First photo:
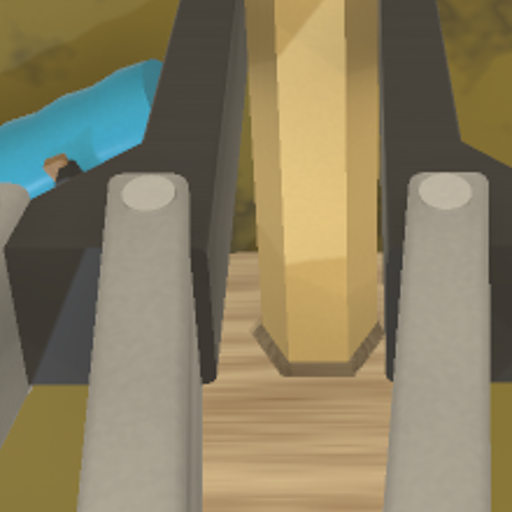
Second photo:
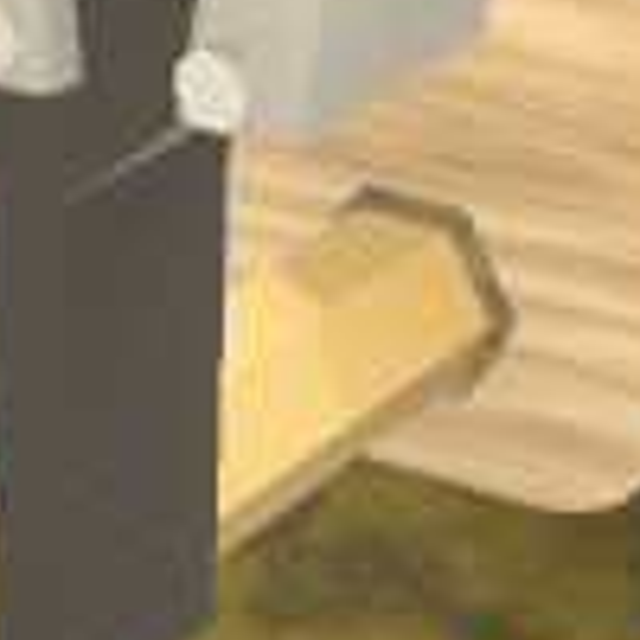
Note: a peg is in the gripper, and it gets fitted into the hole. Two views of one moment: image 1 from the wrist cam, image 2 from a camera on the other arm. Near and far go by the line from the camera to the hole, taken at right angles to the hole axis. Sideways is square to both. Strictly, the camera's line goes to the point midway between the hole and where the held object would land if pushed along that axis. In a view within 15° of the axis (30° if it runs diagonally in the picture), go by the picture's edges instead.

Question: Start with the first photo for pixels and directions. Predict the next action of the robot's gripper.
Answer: It's lined up and straight, so push it straight in.
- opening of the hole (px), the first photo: [319, 329]
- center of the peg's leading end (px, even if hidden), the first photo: [319, 328]
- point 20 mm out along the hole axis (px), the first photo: [316, 218]
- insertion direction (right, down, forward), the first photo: [0.00, 0.83, 0.56]
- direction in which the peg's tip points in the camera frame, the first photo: [0.00, 0.83, 0.56]
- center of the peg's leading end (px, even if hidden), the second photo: [409, 295]
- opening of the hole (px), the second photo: [410, 294]
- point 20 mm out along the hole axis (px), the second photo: [259, 397]
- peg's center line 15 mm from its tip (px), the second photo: [297, 371]
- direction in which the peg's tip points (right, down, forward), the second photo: [0.49, -0.35, 0.79]
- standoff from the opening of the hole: 0 mm
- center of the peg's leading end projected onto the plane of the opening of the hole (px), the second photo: [410, 294]
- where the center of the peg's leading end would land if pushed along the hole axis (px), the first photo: [319, 329]
